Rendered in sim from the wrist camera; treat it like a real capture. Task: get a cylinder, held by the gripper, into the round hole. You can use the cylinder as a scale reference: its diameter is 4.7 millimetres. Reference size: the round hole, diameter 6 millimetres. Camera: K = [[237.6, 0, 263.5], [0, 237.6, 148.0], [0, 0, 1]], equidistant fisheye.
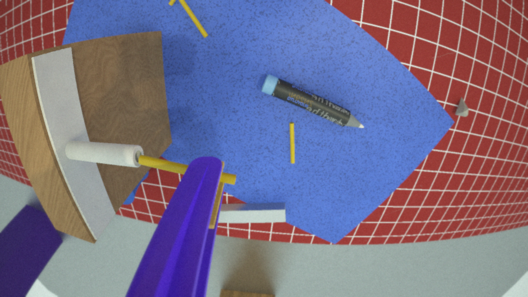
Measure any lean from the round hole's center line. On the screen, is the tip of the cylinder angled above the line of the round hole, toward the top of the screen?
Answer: Yes

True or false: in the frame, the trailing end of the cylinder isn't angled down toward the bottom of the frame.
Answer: False
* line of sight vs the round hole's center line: 57 deg
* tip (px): [140, 159]
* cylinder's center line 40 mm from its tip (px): [219, 176]

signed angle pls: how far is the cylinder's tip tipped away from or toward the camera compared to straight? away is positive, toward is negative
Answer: -6°
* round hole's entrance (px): [138, 156]

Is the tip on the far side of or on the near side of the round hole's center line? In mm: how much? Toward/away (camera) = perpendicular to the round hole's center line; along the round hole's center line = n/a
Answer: near side, 0.9 mm
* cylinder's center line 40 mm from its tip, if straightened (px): [219, 166]
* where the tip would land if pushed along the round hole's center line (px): [137, 159]
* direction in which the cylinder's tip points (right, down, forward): [-0.98, -0.19, -0.06]
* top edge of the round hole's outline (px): [138, 150]
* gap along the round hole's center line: 2.0 mm
